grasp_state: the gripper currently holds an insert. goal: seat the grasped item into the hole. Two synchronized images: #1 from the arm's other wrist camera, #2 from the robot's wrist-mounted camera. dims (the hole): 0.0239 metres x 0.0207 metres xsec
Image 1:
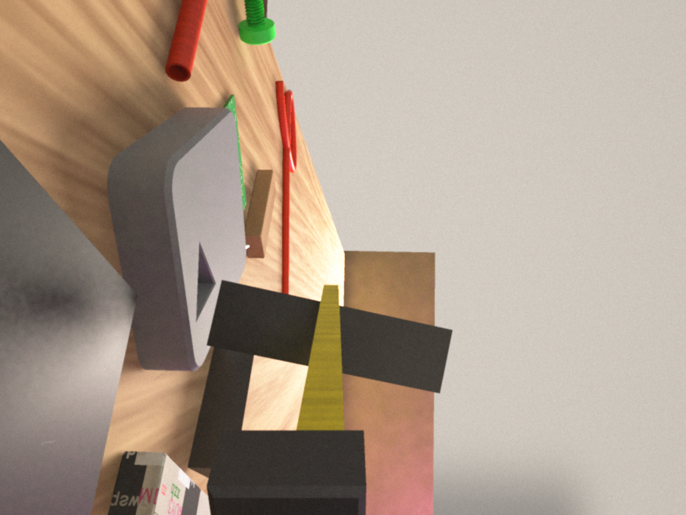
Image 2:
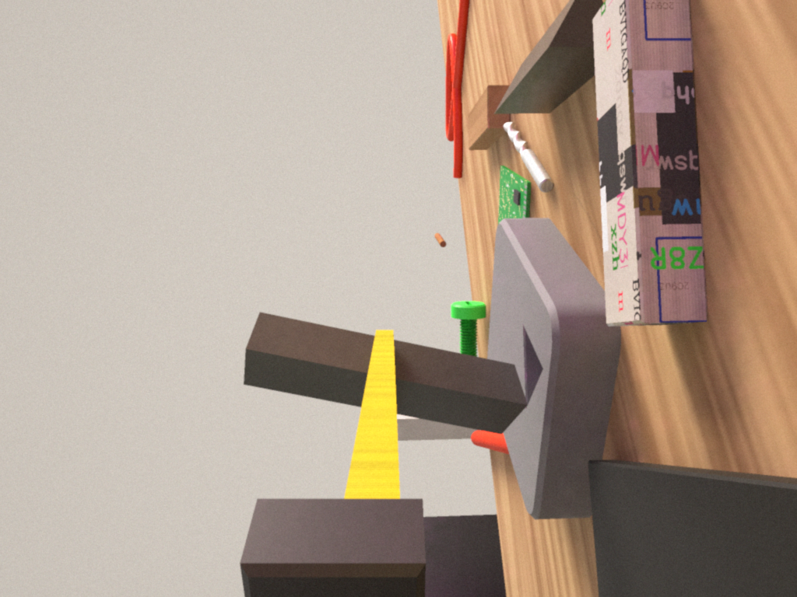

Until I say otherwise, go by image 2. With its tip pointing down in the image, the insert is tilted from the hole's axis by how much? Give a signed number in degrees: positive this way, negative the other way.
12
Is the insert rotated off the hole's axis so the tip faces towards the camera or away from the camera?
away
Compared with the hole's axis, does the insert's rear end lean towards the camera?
yes
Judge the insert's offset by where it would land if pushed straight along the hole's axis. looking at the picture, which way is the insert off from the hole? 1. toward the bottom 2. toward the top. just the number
1
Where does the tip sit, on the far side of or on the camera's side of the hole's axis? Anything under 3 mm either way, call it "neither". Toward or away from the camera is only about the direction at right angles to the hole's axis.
camera's side
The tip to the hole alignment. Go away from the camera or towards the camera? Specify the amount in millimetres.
14.8 mm away
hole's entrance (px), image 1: (204,282)
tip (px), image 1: (216,311)
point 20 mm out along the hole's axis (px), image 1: (265,283)
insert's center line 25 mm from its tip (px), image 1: (298,329)
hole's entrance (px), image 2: (530,367)
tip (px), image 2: (514,401)
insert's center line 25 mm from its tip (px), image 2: (423,382)
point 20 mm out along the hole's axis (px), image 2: (461,368)
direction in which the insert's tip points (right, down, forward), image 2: [0.97, 0.21, 0.11]
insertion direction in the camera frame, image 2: [1.00, -0.02, 0.04]
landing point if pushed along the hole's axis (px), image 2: (544,400)
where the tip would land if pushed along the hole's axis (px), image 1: (189,311)
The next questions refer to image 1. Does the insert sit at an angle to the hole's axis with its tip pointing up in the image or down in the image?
up
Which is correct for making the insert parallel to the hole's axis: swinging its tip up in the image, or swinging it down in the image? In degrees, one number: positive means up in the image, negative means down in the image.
-11
